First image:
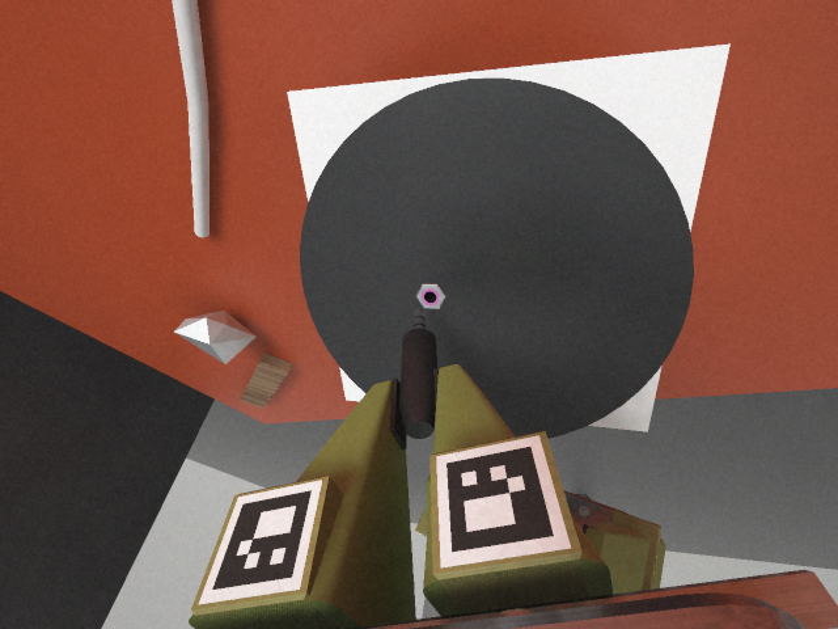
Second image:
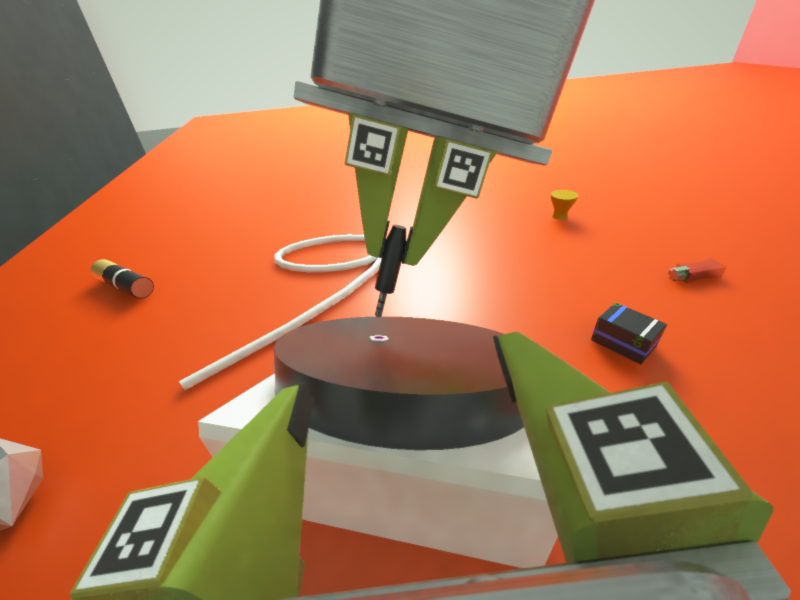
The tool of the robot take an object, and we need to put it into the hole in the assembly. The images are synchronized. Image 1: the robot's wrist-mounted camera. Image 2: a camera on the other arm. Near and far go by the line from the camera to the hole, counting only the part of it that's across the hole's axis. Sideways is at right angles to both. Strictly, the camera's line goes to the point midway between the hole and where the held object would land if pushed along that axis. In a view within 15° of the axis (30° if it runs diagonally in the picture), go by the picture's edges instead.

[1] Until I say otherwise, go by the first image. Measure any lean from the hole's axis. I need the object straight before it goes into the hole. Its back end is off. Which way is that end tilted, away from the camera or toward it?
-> Away from the camera.

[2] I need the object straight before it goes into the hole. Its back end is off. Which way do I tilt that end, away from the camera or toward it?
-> Toward the camera.

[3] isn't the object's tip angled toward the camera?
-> yes

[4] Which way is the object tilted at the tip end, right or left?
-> Left

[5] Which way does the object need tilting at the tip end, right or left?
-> Right

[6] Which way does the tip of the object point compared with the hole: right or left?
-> Left

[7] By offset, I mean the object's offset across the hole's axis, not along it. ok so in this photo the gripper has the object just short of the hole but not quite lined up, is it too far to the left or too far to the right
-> too far to the left

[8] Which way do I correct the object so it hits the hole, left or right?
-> right

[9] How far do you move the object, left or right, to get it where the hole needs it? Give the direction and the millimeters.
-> 0.7 mm right
